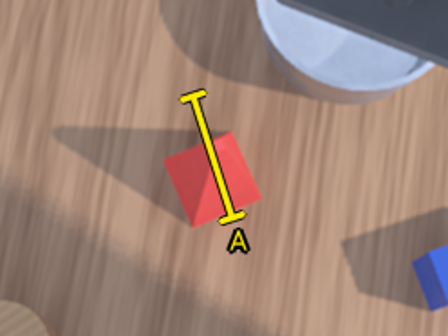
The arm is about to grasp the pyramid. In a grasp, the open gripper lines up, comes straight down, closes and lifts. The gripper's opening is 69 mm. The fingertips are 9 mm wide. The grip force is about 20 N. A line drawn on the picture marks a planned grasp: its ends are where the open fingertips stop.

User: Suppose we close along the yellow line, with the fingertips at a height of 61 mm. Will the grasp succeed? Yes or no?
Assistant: Yes
